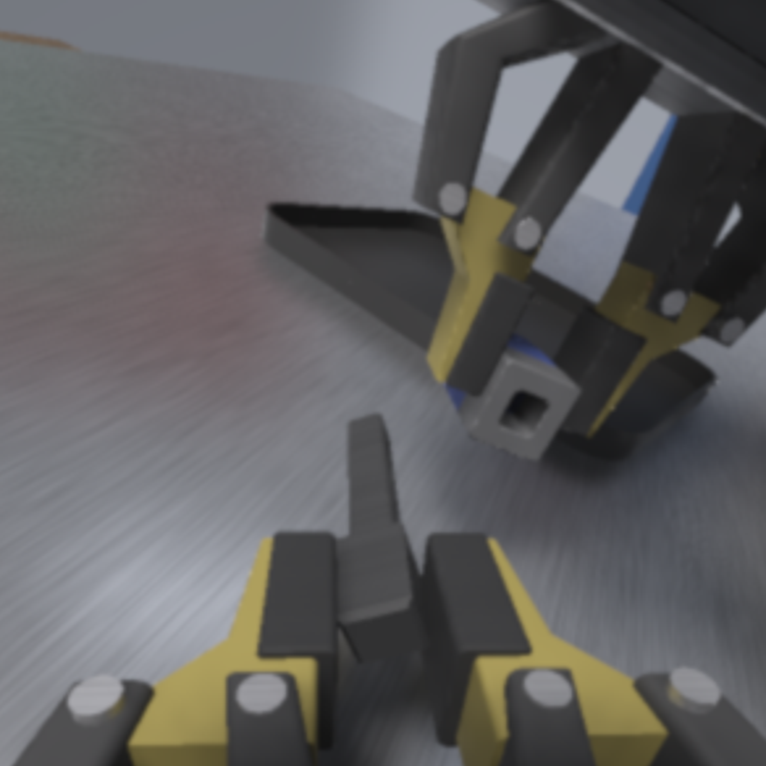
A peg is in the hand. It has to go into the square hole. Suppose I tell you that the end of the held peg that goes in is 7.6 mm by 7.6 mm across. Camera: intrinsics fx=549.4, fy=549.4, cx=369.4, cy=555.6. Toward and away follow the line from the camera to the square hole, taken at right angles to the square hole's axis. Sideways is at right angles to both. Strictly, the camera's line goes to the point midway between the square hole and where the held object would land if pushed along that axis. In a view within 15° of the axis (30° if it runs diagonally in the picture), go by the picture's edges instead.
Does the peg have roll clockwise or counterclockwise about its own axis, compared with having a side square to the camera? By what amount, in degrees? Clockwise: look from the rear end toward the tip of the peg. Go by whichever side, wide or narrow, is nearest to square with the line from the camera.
14 degrees counterclockwise

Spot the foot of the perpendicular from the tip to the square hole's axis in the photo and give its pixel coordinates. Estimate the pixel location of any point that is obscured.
[527, 418]

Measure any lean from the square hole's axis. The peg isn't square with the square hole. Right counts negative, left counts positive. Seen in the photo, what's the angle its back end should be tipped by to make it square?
-3°

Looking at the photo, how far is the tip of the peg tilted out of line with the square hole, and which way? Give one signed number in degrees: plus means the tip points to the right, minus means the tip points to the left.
3°

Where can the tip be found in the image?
[368, 431]

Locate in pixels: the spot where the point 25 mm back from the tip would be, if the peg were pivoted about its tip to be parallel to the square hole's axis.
[377, 491]

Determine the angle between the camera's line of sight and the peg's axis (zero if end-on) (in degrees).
28

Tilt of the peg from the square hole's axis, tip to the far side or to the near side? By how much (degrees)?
3 degrees to the near side

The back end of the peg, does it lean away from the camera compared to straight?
Yes

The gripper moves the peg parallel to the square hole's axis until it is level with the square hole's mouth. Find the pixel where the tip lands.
[368, 427]

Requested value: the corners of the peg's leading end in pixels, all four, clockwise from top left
[345, 421], [380, 410], [391, 441], [357, 452]

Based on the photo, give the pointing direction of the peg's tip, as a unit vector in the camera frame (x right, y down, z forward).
[-0.04, -0.65, 0.76]

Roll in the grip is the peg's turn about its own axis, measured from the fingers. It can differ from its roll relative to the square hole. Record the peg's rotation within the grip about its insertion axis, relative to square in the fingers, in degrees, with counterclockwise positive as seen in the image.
+21°

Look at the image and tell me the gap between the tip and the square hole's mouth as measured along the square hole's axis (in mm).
2.3

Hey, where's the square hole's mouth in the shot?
[524, 414]

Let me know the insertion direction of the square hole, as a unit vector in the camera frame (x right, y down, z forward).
[-0.06, -0.59, 0.80]

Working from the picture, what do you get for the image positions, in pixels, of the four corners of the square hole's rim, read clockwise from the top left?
[517, 388], [552, 403], [530, 438], [496, 425]
